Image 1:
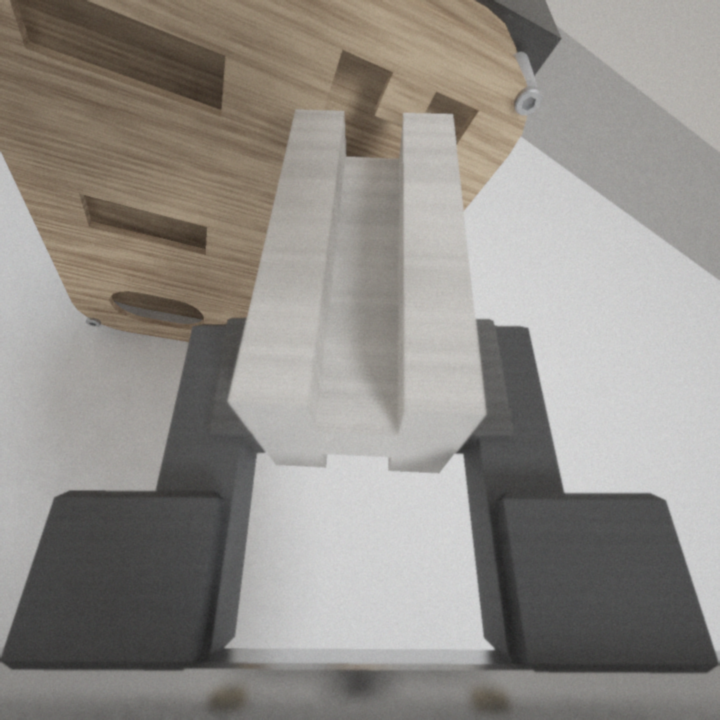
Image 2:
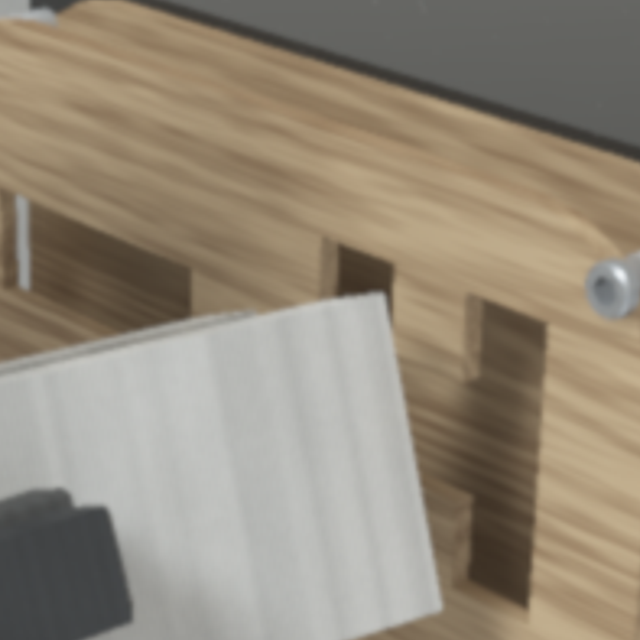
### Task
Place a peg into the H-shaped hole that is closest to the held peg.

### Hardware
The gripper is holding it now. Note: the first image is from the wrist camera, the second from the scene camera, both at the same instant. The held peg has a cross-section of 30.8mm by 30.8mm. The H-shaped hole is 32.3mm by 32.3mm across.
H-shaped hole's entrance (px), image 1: [383, 148]
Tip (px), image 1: [371, 181]
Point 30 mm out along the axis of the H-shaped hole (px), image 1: [386, 242]
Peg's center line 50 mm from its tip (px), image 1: [360, 375]
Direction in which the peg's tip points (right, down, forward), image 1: [0.05, -0.87, 0.48]
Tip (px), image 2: [317, 457]
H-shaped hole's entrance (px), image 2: [423, 427]
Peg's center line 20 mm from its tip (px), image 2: [153, 502]
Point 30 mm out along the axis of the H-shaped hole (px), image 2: [193, 506]
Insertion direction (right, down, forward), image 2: [0.79, -0.28, 0.54]
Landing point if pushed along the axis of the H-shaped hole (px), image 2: [404, 427]
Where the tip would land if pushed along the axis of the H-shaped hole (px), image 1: [371, 147]
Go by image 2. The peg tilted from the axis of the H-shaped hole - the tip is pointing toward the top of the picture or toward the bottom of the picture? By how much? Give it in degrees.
Down, 3 deg
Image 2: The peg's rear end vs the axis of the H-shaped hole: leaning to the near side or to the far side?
Far side
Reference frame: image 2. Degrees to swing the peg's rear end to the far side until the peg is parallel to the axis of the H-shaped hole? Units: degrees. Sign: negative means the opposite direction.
-2
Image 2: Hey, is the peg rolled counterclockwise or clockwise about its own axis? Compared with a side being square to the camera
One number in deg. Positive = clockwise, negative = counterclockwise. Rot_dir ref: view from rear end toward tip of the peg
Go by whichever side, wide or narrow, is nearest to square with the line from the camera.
7
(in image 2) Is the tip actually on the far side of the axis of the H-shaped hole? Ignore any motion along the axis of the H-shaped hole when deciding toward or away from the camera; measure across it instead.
Yes
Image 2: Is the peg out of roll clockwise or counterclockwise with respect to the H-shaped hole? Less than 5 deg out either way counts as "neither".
Counterclockwise
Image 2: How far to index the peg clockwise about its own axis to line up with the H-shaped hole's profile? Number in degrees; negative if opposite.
21
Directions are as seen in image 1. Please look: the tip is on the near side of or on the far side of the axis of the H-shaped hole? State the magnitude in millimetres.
Near side, 0.3 mm
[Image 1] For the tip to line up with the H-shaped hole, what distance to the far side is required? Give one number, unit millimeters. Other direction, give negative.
0.3
